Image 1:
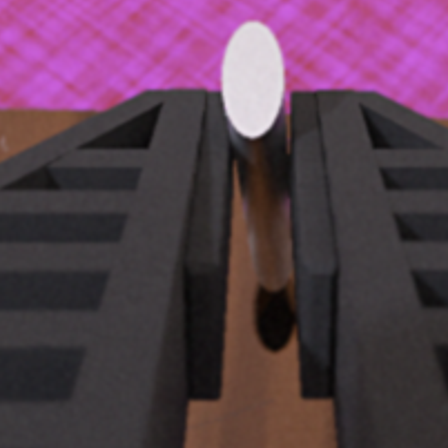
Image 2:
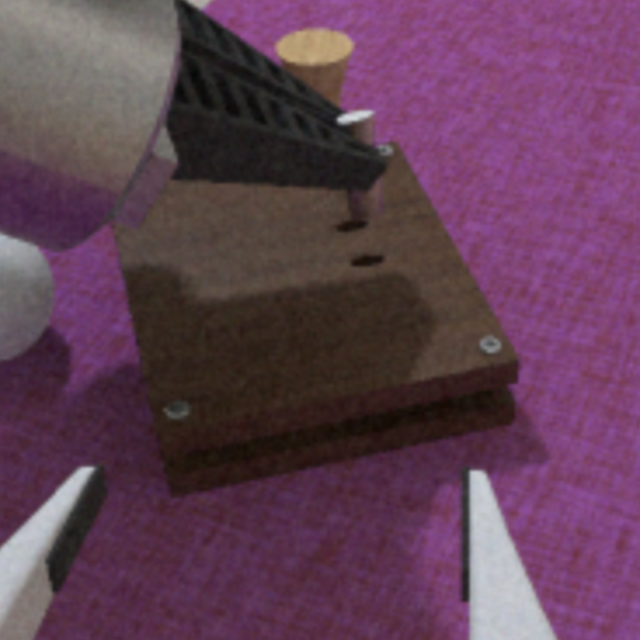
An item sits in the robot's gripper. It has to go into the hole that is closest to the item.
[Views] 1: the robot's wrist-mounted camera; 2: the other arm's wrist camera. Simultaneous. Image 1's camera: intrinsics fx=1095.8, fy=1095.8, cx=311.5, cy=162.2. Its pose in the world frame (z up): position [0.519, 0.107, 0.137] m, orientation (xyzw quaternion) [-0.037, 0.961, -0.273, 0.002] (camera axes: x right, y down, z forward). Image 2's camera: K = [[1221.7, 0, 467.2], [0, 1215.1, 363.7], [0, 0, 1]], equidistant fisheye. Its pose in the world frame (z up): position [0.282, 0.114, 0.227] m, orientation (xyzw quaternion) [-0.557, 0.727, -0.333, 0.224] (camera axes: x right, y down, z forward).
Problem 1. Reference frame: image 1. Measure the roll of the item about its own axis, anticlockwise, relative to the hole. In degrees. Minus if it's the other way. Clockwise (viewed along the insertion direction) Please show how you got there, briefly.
Across its tip, its midline runs from [250, 245] to [295, 243]
Matched to the hole, that would run from [250, 244] to [295, 244]
So it's rolled about 2° anticlockwise
So: 2
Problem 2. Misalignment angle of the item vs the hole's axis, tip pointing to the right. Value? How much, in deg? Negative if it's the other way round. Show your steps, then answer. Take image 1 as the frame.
Tip at [273, 244]
20 mm back along its center line: [260, 141]
If it were straight, that would be at [269, 122]
The difference has a component of 9.6 px to the left
At about 13.37 px/mm, that's 9.6 / 13.37 = 0.7 mm
Its top leans asin(0.7 / 20) = 2° that way, so its tip points to the right
So: 2
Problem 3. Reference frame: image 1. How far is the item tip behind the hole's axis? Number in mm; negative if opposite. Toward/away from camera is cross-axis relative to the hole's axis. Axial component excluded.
0.1
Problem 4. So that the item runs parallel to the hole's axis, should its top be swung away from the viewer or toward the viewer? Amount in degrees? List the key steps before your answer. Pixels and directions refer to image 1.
If it were straight, the item would be seen about 27° from end-on
It's seen about 23° from end-on
Its top leans 27 - 23 = 4° toward the viewer, so its tip points away from the viewer
So: 4 deg away
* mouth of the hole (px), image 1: [276, 308]
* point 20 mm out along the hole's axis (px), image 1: [273, 212]
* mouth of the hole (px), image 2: [367, 260]
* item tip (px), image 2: [367, 216]
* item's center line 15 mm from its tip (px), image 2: [361, 166]
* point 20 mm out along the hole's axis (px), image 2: [366, 196]
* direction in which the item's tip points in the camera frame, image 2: [0.05, 0.73, 0.68]
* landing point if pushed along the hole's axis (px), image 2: [367, 259]
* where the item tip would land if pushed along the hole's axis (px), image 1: [275, 307]
